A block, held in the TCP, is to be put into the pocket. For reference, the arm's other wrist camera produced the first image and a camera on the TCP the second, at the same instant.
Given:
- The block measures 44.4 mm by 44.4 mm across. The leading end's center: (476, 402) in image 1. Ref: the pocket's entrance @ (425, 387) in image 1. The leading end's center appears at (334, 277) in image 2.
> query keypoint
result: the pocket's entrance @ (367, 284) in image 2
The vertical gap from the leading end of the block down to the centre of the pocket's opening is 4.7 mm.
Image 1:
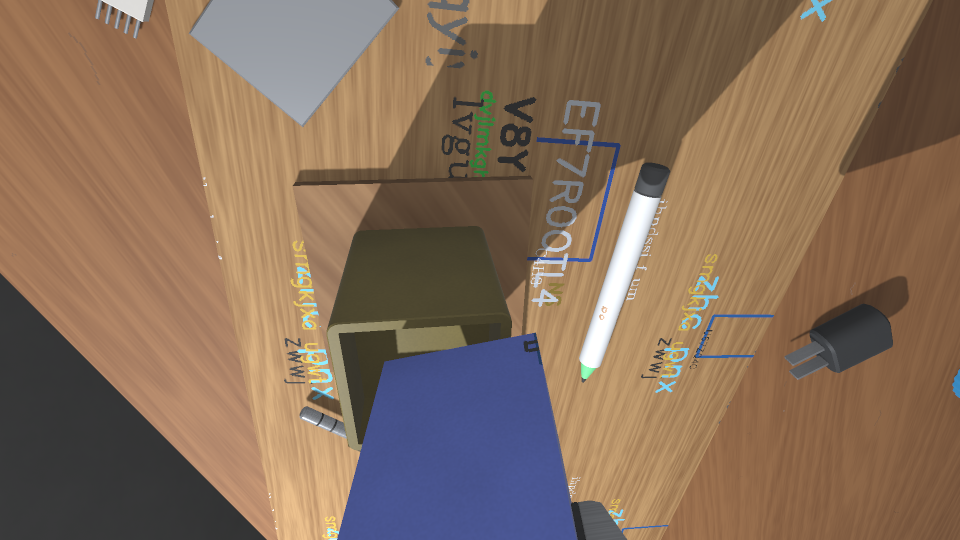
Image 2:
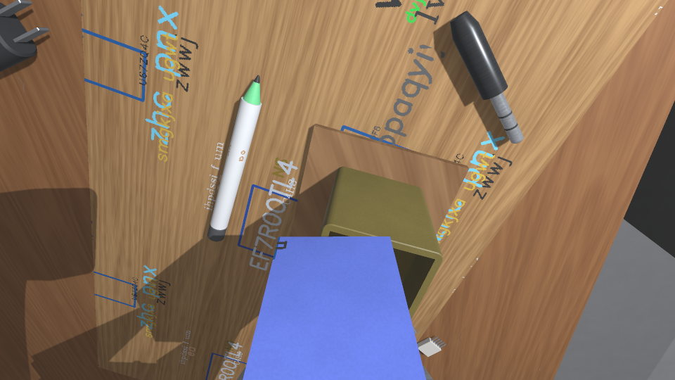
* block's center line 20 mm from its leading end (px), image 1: (477, 457)
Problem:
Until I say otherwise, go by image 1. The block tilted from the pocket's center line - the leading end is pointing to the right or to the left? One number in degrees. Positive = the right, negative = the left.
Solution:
6.6
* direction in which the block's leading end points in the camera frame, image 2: [-0.01, -0.49, 0.87]
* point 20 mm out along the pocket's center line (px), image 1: (426, 440)
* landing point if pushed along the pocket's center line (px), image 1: (475, 391)
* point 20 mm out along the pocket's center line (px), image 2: (366, 320)
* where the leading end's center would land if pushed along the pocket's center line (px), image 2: (335, 270)
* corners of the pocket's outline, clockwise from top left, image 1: (338, 333), (500, 322), (496, 431), (358, 444)
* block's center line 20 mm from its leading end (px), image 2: (334, 316)
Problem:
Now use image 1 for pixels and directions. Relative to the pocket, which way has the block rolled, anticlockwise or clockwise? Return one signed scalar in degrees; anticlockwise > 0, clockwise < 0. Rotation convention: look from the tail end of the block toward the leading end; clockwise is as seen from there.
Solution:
13.9
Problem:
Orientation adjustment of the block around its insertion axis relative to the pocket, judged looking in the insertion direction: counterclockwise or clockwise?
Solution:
clockwise
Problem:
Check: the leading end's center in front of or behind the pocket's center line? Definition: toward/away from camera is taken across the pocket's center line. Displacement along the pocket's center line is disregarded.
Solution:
behind
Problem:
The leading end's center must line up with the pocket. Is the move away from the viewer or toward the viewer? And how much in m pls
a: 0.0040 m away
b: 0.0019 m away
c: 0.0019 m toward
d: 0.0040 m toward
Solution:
d
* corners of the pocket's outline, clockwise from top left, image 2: (330, 231), (435, 259), (398, 329), (308, 305)
